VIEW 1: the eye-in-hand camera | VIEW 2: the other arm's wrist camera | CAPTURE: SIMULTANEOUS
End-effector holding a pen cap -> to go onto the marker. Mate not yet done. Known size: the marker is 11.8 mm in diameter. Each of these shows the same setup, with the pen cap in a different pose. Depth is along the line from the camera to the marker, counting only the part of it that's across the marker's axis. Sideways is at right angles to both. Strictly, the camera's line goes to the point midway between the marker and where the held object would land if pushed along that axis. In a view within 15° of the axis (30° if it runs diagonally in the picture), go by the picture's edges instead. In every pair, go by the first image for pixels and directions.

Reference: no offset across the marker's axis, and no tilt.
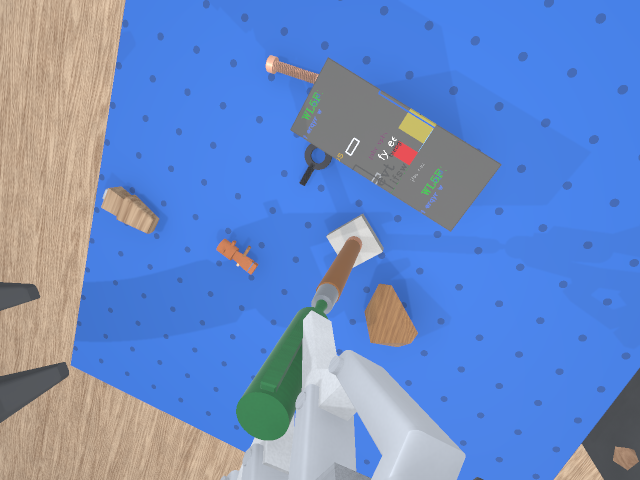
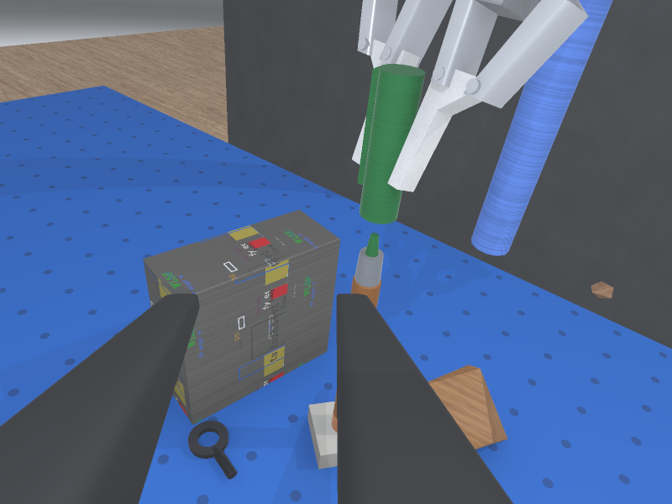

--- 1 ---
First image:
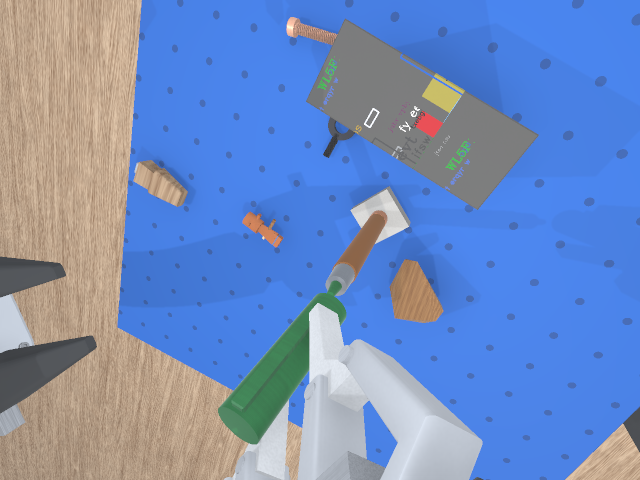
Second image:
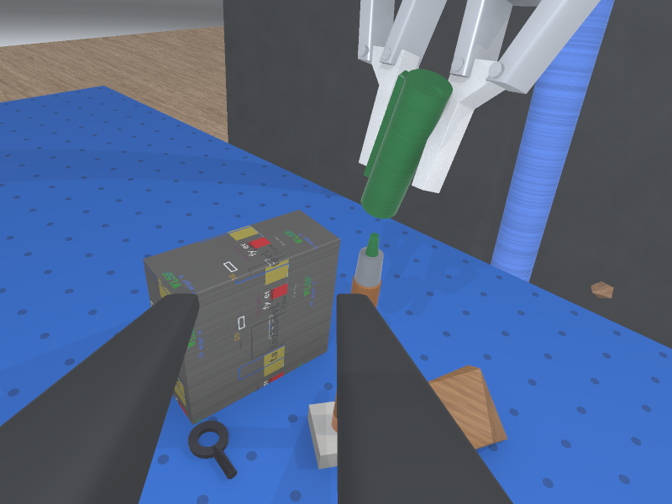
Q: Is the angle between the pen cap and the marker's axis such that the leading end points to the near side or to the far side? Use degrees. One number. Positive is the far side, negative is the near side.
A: -17

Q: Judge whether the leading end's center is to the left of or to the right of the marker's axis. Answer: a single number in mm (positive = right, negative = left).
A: 3

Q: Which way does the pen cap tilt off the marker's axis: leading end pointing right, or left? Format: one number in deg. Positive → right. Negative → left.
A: 5

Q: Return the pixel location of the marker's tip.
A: (330, 295)

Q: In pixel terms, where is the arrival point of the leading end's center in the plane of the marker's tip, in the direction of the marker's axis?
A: (338, 294)

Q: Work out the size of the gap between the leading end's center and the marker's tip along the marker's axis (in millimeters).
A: 12

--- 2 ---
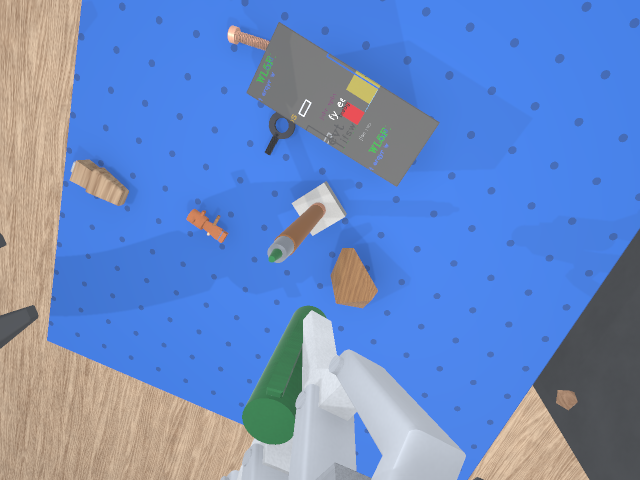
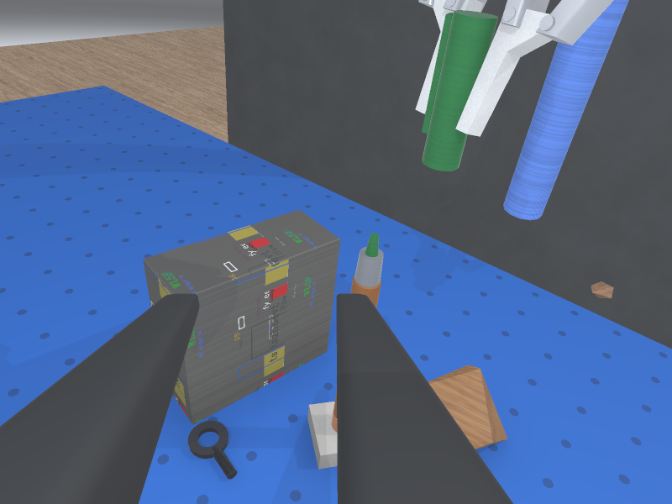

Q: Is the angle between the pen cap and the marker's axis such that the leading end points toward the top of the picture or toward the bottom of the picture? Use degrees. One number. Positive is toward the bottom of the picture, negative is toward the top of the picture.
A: 0

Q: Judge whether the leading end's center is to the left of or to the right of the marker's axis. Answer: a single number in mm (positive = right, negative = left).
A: 25

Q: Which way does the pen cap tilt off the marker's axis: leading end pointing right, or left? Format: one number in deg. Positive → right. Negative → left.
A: 0

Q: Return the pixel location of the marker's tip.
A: (271, 259)

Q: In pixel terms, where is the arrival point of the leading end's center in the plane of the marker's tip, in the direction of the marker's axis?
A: (320, 295)

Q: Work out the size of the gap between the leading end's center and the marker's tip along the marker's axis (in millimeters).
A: 27

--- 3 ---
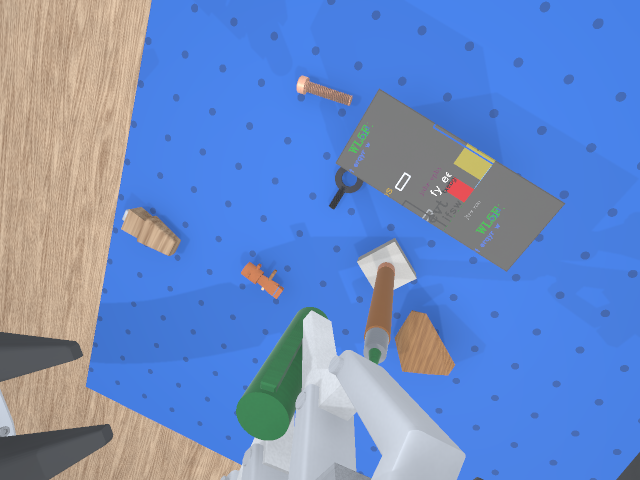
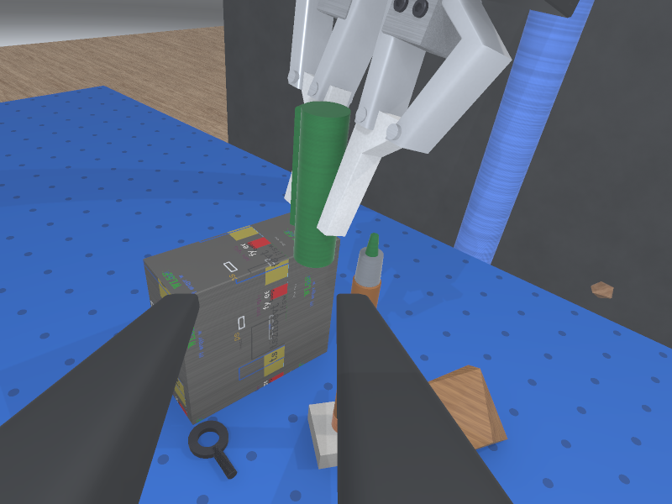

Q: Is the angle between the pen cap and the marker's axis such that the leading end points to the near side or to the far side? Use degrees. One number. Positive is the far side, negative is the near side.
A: 0

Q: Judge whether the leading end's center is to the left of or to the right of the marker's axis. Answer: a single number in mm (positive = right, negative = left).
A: -31

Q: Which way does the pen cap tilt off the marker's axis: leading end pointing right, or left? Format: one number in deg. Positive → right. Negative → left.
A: 0

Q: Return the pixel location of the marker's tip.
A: (373, 365)

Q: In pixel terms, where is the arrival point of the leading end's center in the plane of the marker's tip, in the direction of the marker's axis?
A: (312, 322)

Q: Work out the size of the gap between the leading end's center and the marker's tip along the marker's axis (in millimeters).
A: 1

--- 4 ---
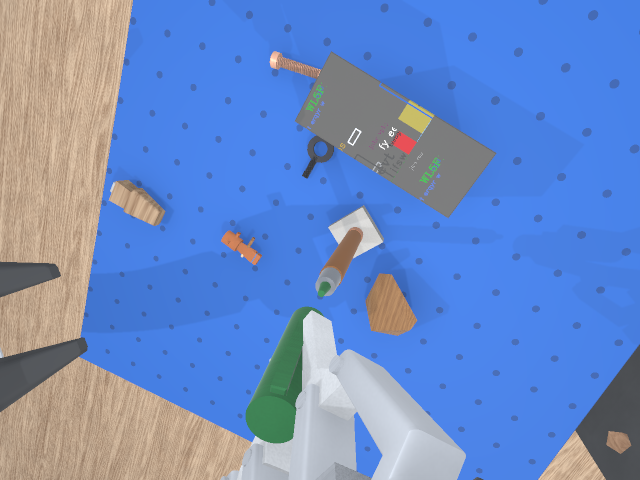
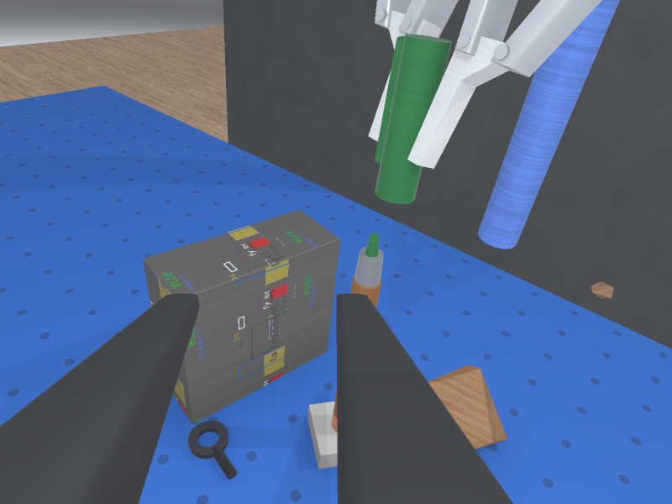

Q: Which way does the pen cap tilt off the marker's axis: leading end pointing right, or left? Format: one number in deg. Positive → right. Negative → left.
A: -4

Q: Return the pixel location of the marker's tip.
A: (321, 293)

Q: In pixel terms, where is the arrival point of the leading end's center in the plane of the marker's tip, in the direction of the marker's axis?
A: (319, 303)

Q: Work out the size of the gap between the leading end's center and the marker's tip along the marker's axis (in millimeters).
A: 21
